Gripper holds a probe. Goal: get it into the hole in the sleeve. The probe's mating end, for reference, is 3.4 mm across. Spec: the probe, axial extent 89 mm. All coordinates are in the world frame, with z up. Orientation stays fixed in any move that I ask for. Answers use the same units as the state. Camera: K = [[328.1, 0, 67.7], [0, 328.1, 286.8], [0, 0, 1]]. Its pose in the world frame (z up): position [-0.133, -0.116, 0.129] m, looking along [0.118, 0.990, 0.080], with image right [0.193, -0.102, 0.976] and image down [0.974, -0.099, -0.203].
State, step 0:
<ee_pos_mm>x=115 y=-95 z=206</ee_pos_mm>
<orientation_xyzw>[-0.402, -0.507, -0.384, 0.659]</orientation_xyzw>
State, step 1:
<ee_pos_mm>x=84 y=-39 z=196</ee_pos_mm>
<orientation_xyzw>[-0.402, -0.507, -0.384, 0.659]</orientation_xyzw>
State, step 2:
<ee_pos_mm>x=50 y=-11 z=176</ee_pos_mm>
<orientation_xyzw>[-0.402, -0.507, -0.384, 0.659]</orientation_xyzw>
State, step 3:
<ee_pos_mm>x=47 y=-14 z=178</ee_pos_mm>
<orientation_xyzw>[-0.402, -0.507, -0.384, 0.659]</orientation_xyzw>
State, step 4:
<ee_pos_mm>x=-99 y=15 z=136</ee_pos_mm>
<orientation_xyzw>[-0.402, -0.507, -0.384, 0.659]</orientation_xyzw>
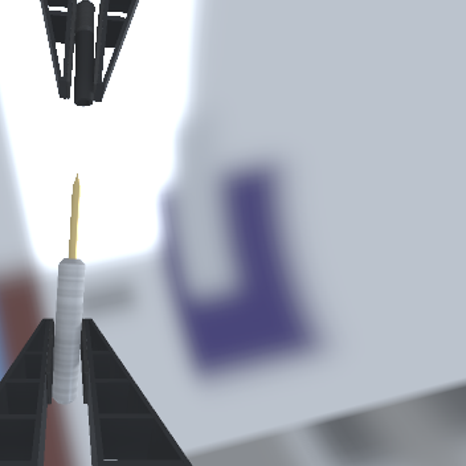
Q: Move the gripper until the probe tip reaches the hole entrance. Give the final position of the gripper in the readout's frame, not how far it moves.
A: x=-125 y=18 z=144
